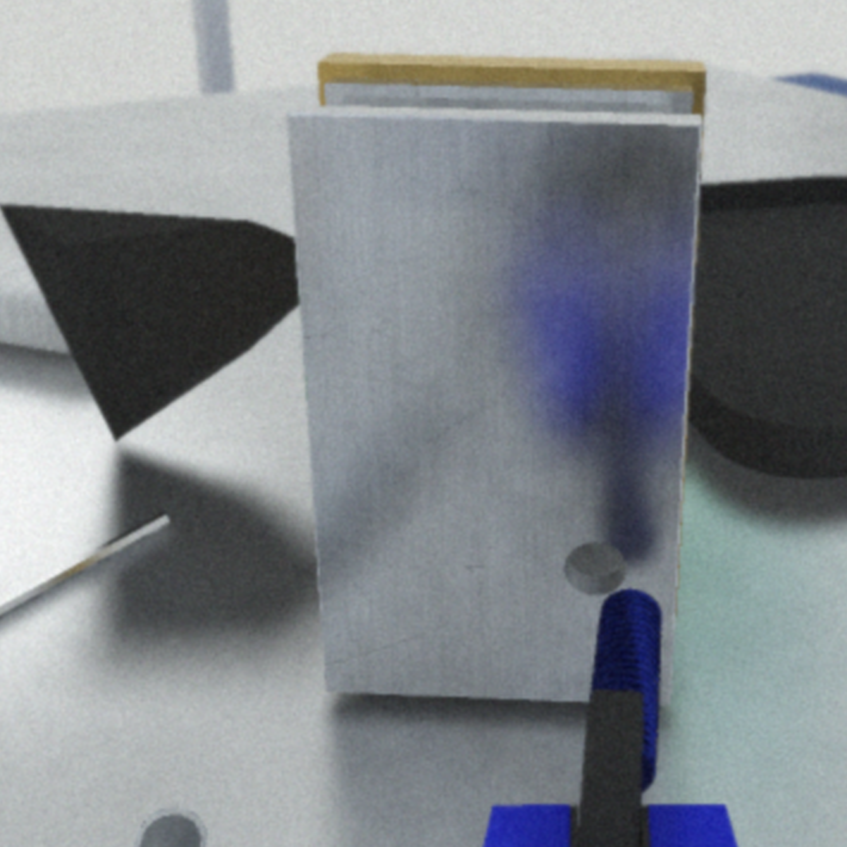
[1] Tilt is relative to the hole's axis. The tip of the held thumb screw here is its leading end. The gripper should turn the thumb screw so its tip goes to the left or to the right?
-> So the tip goes to the left.
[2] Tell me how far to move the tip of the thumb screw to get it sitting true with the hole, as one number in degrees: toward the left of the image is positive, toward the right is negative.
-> 3°
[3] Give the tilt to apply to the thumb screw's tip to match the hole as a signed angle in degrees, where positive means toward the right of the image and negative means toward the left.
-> -3°
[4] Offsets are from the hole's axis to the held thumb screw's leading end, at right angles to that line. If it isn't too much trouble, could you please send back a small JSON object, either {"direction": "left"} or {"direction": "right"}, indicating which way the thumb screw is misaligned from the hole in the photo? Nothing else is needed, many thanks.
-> {"direction": "right"}
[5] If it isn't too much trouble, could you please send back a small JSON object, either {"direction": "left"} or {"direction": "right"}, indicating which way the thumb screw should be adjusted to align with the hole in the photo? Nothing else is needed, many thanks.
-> {"direction": "left"}
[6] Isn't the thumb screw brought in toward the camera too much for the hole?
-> No
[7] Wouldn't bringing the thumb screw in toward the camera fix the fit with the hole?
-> Yes
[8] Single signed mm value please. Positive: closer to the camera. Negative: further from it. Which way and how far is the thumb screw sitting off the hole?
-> -1.5
